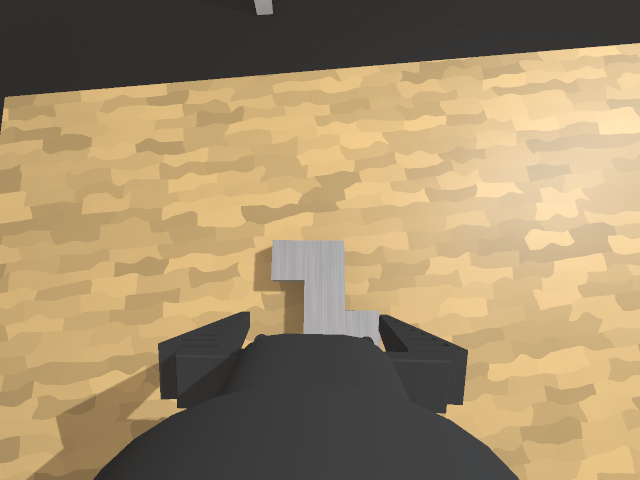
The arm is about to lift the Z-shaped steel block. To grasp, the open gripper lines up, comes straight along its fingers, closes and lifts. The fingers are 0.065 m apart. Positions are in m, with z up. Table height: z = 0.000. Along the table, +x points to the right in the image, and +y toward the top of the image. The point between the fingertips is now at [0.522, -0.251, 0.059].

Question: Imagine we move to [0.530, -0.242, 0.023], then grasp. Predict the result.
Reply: The fingers miss it, and close on air.
